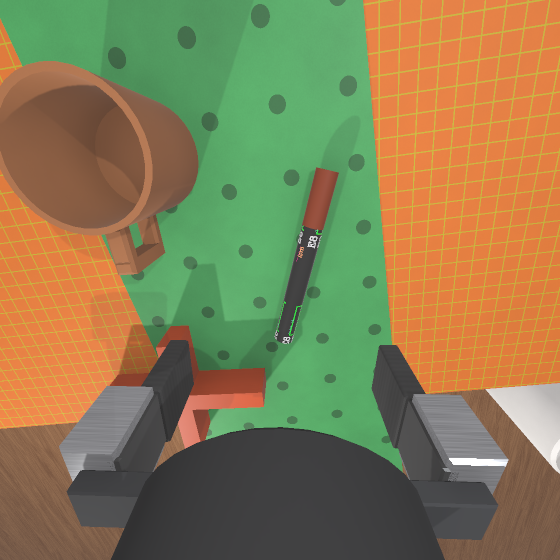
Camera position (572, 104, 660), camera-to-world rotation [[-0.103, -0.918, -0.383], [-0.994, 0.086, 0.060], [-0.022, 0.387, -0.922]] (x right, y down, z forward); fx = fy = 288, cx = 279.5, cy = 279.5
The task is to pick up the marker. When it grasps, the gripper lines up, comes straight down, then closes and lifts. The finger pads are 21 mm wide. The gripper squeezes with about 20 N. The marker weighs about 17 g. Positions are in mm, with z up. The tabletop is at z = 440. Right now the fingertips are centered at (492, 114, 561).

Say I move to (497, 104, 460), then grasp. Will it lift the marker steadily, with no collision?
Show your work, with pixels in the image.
Open fingertips: (243, 267) and (349, 269)
Their height above the table: 20 mm
Way in: clear.
Between the pads: nothing. They close 4 mm short of it.
Answer: No.
